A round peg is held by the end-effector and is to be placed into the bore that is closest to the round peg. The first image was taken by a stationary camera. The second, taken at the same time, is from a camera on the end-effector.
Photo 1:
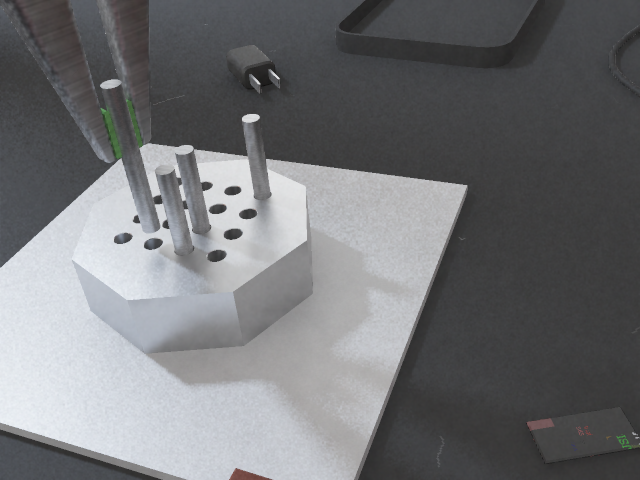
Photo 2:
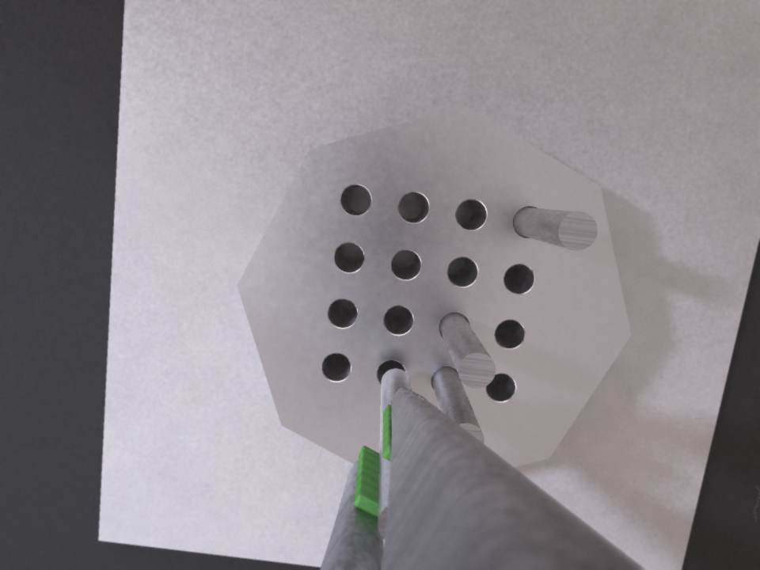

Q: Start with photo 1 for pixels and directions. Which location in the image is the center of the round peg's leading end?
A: (151, 227)
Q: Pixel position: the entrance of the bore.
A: (153, 243)
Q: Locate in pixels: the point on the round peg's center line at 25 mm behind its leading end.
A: (135, 172)
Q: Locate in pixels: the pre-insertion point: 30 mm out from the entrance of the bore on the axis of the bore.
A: (134, 178)
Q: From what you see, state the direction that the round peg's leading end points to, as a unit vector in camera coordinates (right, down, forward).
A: [0.08, 0.79, 0.61]
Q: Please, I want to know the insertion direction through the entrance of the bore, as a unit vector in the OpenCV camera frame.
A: [0.08, 0.79, 0.60]
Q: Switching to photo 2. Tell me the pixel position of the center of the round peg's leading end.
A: (395, 382)
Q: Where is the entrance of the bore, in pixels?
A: (391, 374)
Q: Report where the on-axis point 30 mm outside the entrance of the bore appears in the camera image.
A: (392, 420)
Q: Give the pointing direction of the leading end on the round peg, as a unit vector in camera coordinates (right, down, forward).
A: [0.01, -0.18, 0.98]
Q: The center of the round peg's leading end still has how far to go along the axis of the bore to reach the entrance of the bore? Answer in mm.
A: 7.4 mm
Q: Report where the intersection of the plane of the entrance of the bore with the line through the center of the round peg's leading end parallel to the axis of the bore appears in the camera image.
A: (395, 373)
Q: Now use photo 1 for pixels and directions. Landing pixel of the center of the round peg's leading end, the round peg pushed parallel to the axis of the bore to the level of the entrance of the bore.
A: (155, 243)
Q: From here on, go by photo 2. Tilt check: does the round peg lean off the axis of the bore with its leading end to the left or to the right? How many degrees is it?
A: 0°
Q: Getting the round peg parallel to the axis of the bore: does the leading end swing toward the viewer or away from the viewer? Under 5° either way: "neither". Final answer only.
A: neither
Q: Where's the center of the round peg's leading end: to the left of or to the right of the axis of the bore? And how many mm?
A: 1.0 mm right
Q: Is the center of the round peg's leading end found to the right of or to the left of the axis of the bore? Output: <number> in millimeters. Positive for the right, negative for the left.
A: 1.0
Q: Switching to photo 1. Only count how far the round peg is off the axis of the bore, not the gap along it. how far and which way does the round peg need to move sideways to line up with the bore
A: 1.0 mm left
